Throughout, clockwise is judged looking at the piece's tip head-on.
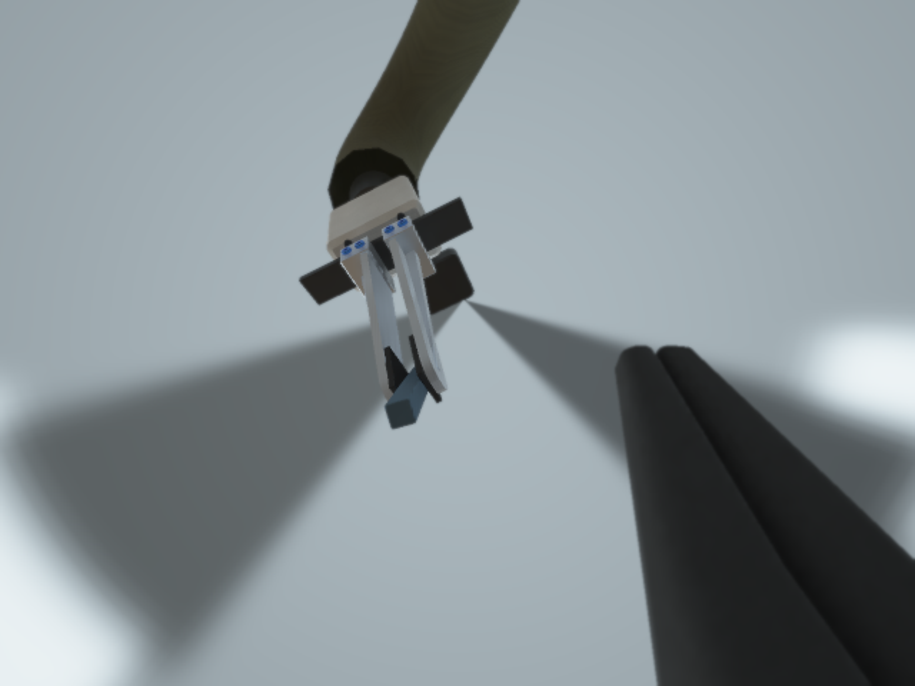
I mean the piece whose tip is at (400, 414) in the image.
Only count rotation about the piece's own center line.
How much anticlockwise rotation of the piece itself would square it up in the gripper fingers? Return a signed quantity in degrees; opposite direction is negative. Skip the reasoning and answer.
10
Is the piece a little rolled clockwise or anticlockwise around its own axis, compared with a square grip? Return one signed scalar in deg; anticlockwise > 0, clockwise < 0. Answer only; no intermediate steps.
-10
